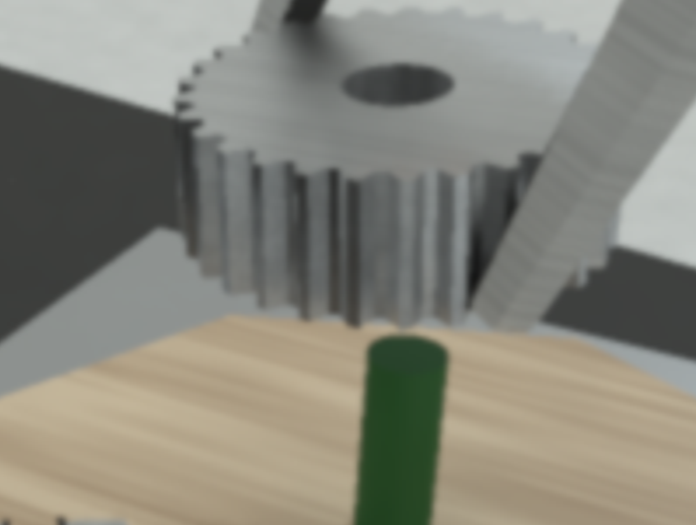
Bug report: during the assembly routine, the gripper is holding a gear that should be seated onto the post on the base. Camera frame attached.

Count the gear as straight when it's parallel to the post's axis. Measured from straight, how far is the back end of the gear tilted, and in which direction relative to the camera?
2°, toward the camera

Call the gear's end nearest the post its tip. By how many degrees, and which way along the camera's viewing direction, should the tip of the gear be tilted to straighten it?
2° toward the camera

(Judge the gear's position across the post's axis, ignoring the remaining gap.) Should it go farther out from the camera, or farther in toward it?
Farther in toward the camera, 3 mm.

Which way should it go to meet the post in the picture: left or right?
Right

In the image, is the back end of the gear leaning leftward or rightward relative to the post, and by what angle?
Leftward, 4°

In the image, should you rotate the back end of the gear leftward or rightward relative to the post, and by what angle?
Rightward, 4°

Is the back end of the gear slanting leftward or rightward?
It slants leftward.
